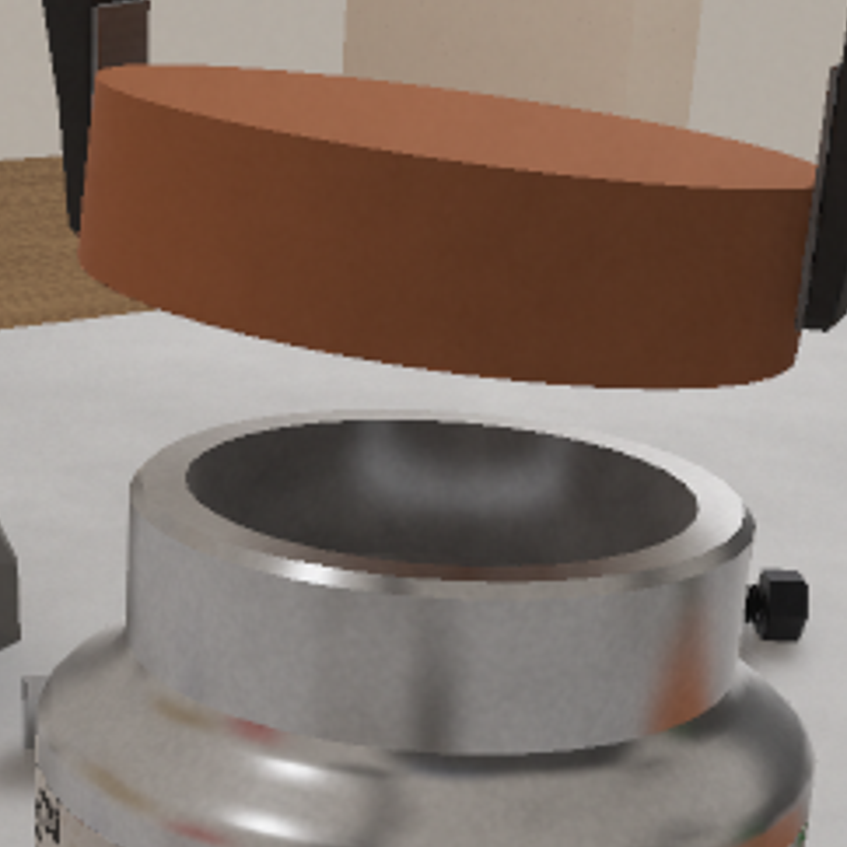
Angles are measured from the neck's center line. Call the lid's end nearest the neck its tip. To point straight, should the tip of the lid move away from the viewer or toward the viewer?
away
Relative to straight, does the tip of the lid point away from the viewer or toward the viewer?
toward
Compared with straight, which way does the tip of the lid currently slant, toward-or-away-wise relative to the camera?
Toward the camera
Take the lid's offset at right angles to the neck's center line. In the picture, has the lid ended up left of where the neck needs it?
Yes
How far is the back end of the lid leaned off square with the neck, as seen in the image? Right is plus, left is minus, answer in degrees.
5°
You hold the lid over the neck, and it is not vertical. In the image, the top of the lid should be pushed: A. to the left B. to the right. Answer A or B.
A
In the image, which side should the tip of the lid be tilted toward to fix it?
Right
